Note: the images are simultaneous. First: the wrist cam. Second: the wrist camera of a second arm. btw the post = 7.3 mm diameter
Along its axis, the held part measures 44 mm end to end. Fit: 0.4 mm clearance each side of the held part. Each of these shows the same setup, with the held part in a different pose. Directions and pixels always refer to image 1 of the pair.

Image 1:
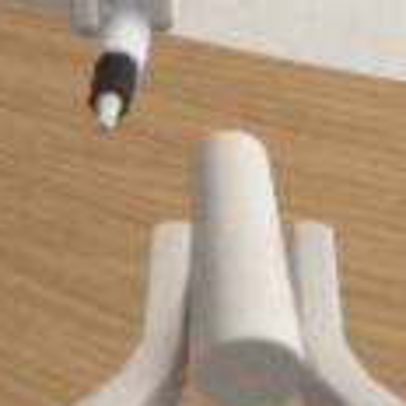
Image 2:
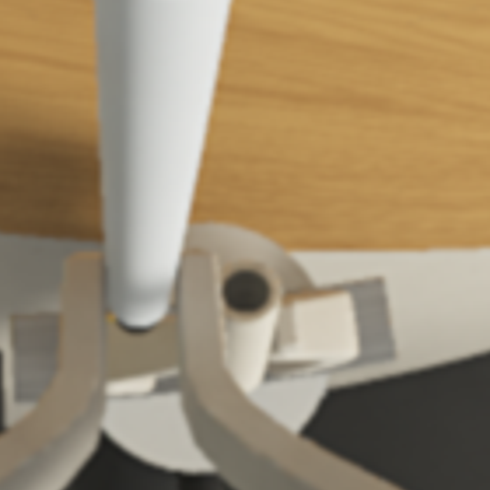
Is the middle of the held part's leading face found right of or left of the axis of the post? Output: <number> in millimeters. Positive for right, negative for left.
19
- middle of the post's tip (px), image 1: (103, 128)
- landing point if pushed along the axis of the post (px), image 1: (227, 152)

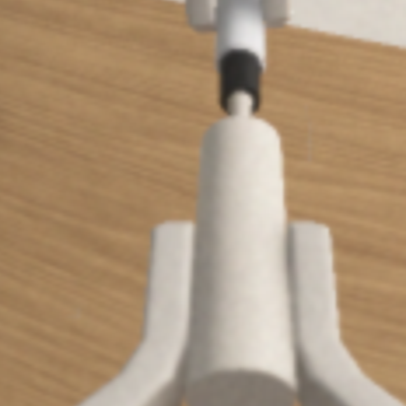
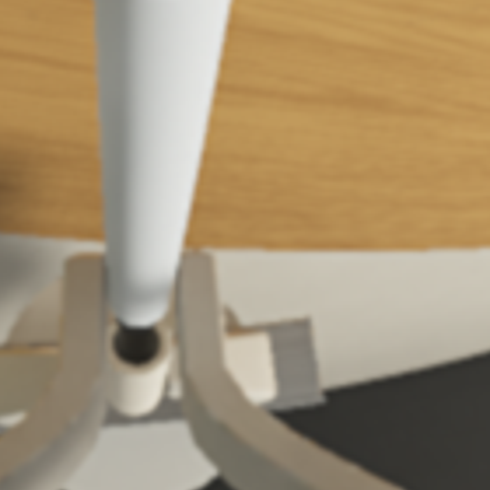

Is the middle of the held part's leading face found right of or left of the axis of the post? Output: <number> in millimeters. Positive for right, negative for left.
0
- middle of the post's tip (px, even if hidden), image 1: (240, 127)
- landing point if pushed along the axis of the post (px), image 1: (240, 117)
